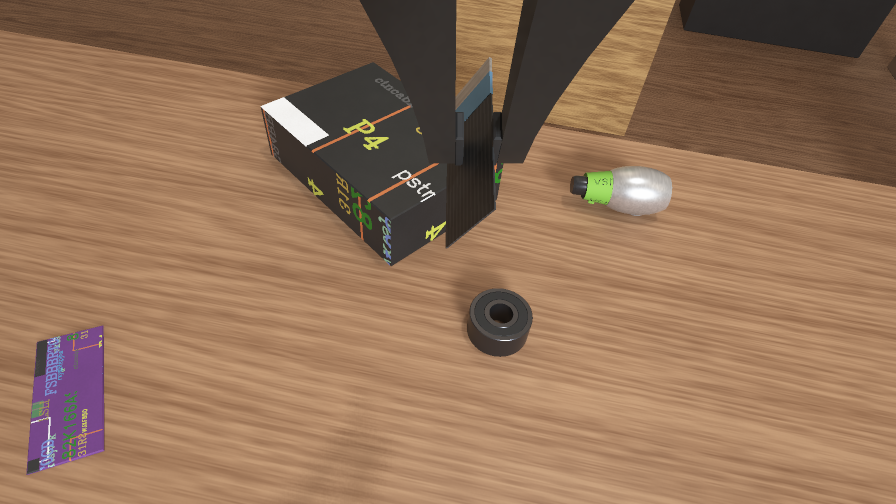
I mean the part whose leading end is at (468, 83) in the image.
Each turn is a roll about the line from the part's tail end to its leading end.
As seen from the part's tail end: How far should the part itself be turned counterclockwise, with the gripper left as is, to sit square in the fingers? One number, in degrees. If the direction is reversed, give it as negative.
+31
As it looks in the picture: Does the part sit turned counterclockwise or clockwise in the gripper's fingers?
clockwise
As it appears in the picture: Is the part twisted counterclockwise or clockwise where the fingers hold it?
clockwise
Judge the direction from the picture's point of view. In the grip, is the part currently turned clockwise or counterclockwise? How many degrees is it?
clockwise, 31 degrees
